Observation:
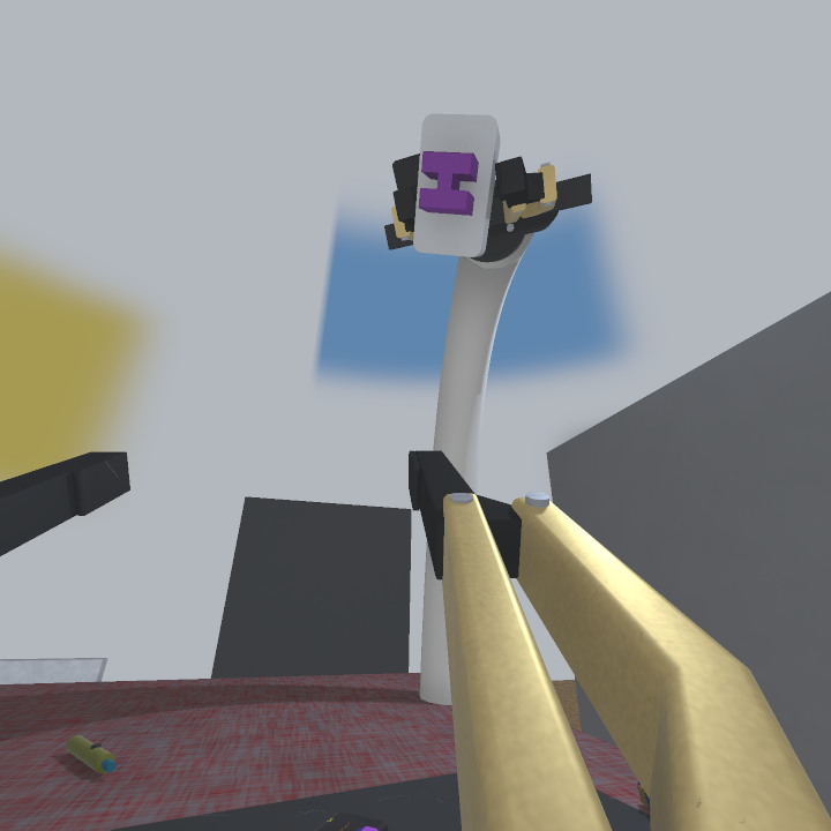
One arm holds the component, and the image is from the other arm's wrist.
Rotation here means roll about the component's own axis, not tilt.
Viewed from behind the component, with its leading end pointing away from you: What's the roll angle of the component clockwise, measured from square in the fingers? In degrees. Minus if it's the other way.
-16

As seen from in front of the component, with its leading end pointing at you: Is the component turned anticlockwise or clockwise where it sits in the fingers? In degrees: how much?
16° clockwise
